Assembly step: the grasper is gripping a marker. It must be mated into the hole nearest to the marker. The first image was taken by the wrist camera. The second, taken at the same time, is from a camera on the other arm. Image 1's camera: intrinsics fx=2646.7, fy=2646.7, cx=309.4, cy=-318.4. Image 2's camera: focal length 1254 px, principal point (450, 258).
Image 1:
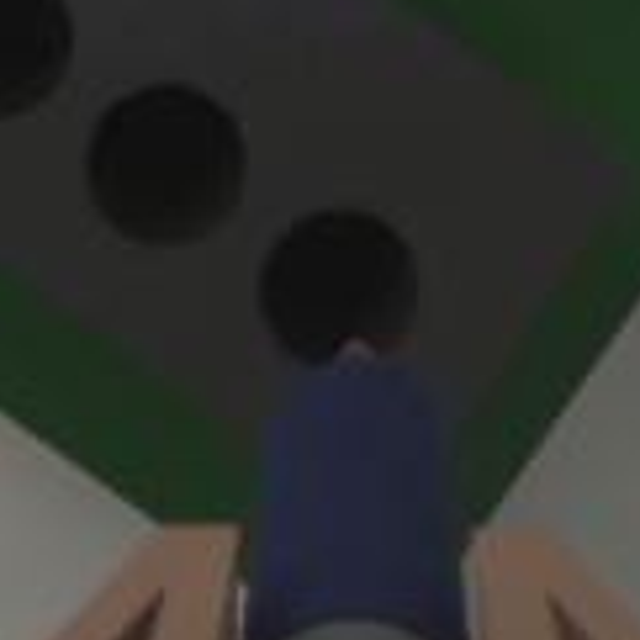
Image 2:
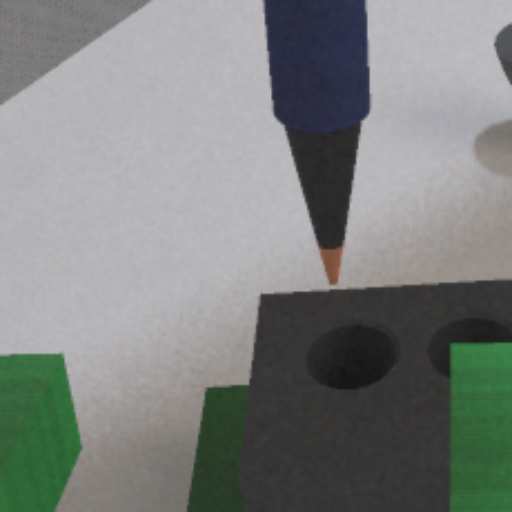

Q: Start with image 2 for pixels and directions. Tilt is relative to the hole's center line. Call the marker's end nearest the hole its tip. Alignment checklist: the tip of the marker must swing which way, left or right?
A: right

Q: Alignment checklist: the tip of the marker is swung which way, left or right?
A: left

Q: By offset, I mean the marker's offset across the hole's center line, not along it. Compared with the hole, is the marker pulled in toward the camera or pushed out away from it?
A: Pushed out

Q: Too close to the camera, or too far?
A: Too far.

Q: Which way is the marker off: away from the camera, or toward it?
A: away

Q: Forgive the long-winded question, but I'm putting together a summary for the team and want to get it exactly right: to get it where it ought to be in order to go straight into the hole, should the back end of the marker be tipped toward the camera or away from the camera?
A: Toward

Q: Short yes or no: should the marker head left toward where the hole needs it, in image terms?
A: No

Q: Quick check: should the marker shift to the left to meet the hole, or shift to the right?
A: It should shift to the right.

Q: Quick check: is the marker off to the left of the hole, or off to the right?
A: It's off to the left.
